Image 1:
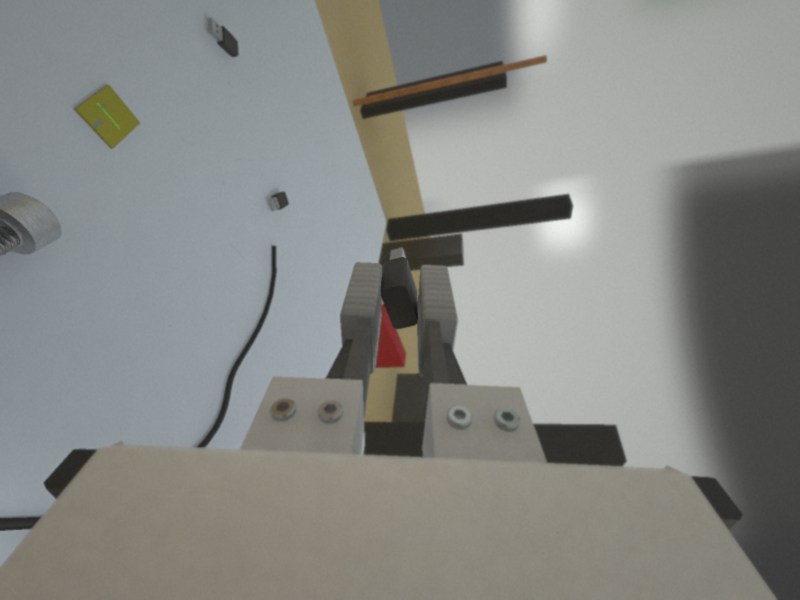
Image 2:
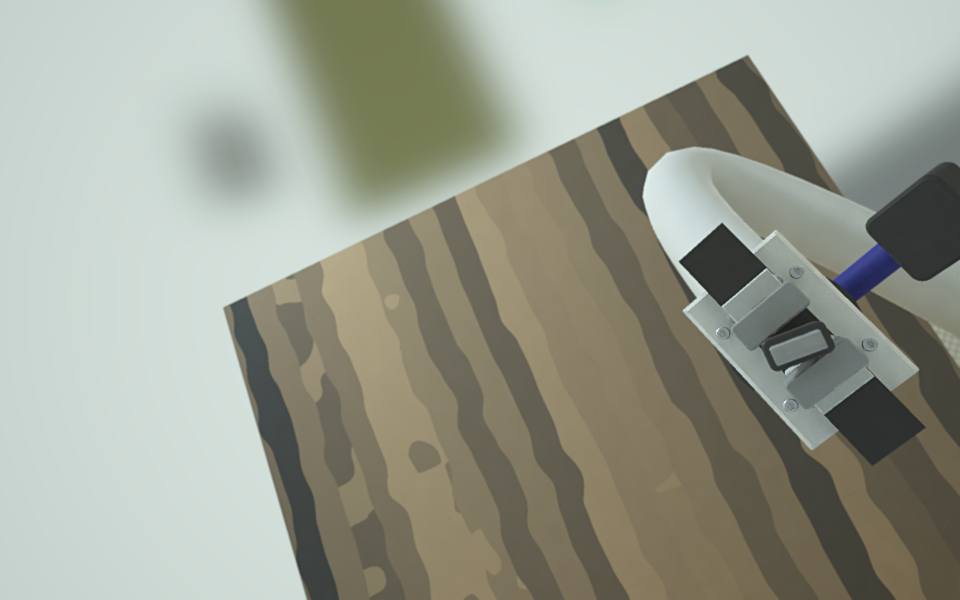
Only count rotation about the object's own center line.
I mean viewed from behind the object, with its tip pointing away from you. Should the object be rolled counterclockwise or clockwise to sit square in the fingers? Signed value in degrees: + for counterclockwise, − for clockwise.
-19
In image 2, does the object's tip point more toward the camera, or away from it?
toward
